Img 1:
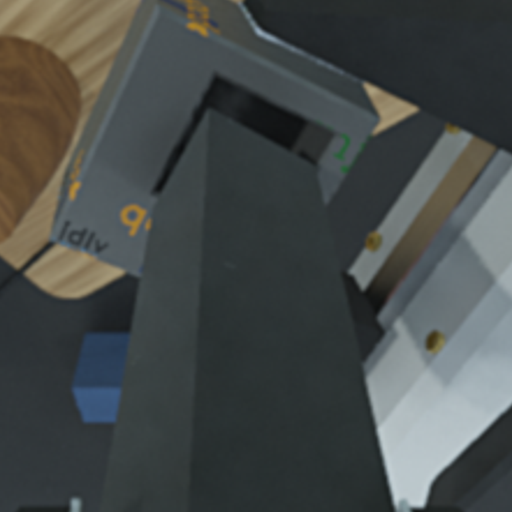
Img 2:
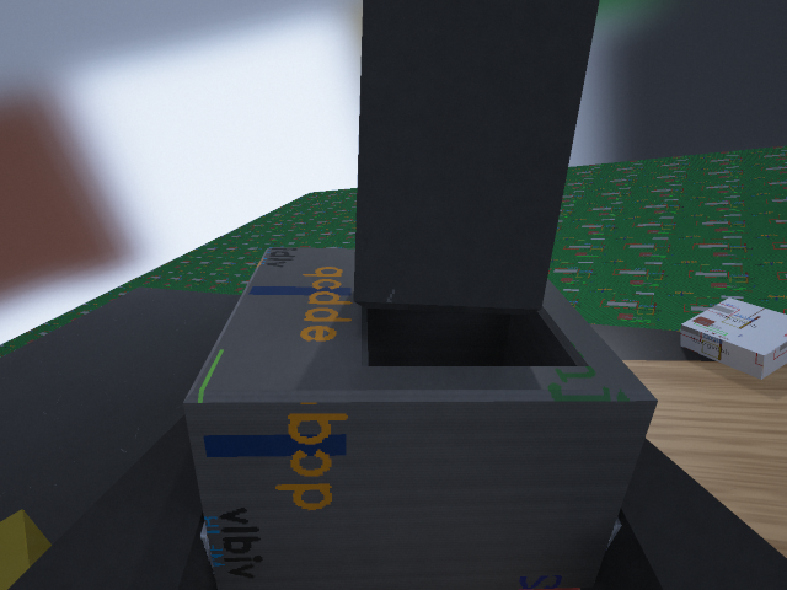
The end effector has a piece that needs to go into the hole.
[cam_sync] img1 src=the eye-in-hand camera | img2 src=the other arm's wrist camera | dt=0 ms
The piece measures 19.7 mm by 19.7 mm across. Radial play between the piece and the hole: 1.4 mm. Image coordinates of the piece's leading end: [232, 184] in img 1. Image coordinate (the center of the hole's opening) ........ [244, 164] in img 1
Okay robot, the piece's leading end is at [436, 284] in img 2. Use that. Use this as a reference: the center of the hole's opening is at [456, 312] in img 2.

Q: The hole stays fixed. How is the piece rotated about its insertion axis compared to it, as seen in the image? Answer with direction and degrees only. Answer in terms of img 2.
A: clockwise 1.8 degrees

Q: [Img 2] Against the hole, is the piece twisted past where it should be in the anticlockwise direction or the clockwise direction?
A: clockwise

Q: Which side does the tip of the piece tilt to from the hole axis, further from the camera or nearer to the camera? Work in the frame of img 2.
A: Nearer

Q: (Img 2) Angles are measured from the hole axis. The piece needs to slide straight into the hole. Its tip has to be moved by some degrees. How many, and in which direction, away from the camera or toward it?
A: 4.3 degrees, away from the camera.

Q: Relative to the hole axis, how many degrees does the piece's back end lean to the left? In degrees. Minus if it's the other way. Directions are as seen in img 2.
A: -0.4
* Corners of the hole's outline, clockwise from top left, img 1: [215, 76], [336, 136], [270, 243], [154, 192]
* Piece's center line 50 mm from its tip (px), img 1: [235, 348]
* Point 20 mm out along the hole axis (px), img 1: [253, 220]
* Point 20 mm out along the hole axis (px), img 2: [474, 148]
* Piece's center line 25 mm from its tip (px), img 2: [458, 61]
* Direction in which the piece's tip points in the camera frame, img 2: [-0.06, 0.93, 0.36]
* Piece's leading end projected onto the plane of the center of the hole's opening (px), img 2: [434, 309]
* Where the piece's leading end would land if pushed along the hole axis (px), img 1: [231, 176]

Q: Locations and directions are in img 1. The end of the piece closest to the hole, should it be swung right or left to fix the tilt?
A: It should be swung left.

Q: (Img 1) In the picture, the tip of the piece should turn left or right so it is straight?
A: left
